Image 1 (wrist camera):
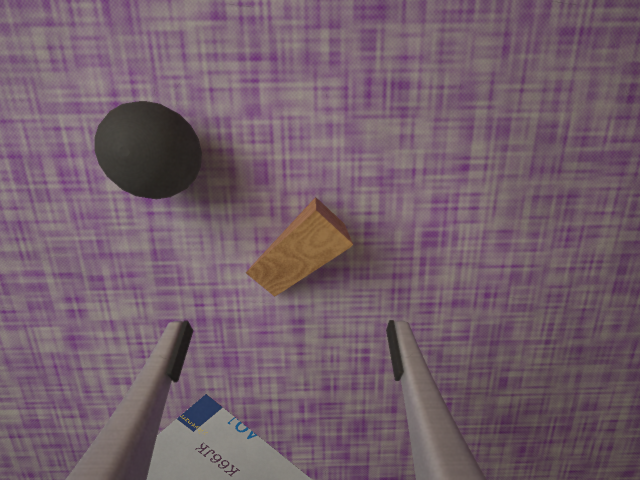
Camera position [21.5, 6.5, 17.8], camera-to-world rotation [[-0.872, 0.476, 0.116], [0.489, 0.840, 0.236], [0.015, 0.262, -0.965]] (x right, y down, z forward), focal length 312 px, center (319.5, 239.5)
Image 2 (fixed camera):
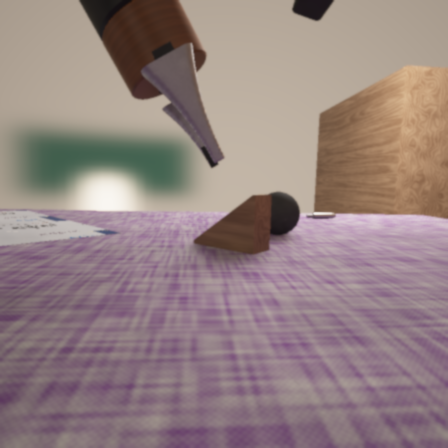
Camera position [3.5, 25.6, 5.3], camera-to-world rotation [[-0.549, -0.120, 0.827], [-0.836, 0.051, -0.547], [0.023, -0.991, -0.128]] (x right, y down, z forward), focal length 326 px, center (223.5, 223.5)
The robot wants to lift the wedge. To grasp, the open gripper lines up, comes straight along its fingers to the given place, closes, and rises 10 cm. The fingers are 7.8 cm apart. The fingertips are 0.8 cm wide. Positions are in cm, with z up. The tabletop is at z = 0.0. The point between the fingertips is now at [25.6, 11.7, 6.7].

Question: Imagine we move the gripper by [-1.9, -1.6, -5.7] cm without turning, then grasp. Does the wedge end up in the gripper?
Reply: Yes
